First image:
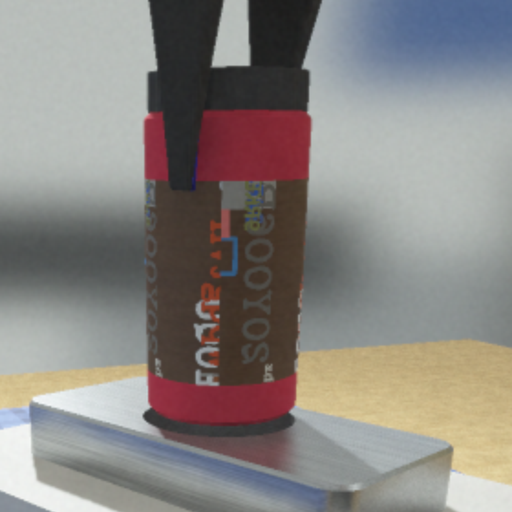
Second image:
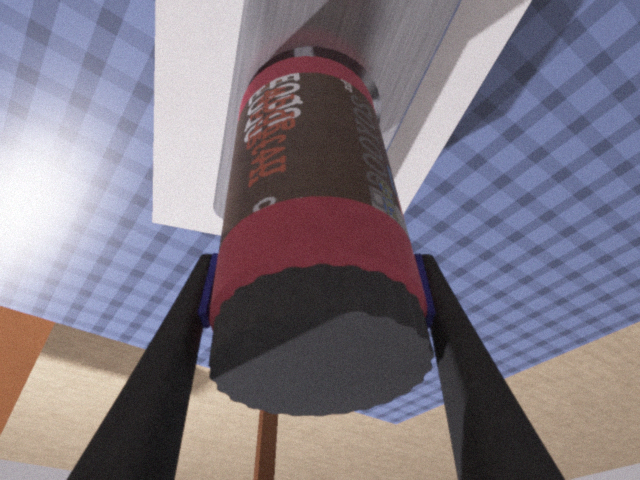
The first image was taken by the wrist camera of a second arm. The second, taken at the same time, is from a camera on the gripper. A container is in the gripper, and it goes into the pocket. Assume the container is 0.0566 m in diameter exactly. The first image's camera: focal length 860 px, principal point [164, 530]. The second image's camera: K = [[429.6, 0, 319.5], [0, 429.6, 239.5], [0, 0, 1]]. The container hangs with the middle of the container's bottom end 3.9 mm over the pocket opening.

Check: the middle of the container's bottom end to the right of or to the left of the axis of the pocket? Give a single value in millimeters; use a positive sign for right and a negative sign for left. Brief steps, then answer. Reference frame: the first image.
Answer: Leading end at [221, 405], pocket at [218, 416]
Gap along the axis ≈ 3.9 mm
Pushed straight in, it lands at [220, 415]
Its miss has a component of 2.1 px right
Scale that way ≈ 2.59 px/mm
Offset = 2.1 / 2.59 = 0.8 mm
Final answer: 0.8

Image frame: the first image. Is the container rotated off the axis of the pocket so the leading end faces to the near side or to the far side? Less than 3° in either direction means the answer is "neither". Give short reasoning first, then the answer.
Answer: If it were straight, the container would be seen about 76° from end-on
It's seen about 74° from end-on
Its tail end leans 76 - 74 = 2° to the near side, so its leading end points to the far side
Final answer: neither

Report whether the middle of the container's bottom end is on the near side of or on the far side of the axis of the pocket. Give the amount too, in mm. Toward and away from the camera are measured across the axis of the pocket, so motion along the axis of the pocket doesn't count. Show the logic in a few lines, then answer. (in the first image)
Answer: The first image: leading end at [221, 405], pocket at [218, 416]
The second image: leading end at [307, 120], pocket at [312, 115]
Let g be the gap along the axis, d the offset away from the first image's camera, and s the offset to the right in the first image
s ≈ 0.8 mm
In the first image it looks 4.2 mm out along the axis: 0.97 g + 0.25 d = 4.2
In the second image it looks -2.2 mm across the axis (right is positive): -0.9 d - 0.44 s = -2.2
Solving: g = 3.8 mm, d = 2.1 mm
Final answer: far side, 2.1 mm

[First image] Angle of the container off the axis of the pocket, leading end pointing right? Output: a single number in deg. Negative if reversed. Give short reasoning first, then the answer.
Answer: Leading end at [221, 405]
50 mm back along its center line: [224, 271]
If it were straight, that would be at [226, 270]
The difference has a component of 2.1 px left
At about 2.76 px/mm, that's 2.1 / 2.76 = 0.8 mm
Its tail end leans asin(0.8 / 50) = 1° that way, so its leading end points right
Final answer: 1
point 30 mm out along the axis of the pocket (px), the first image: [221, 337]
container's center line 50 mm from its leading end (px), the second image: [311, 199]
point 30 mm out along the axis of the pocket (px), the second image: [312, 157]
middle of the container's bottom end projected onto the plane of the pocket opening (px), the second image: [307, 115]

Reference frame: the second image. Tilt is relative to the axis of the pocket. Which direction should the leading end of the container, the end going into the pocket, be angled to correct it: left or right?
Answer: right
